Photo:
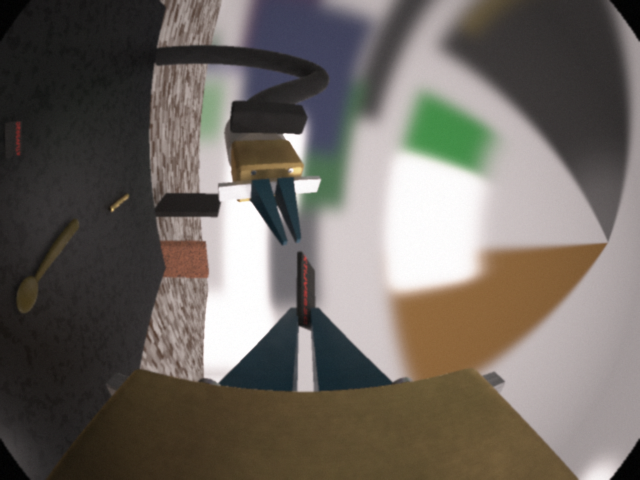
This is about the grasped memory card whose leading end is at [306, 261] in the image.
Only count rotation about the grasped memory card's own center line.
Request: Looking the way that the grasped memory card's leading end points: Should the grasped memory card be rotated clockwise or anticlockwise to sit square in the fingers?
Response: clockwise
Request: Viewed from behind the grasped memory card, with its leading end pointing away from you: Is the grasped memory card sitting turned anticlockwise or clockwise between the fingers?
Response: anticlockwise
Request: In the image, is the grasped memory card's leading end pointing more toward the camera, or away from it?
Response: away
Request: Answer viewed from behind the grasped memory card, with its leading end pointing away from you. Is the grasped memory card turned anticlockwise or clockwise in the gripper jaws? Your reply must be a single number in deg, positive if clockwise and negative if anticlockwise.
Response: -15.9
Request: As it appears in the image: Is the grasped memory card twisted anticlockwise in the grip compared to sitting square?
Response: yes
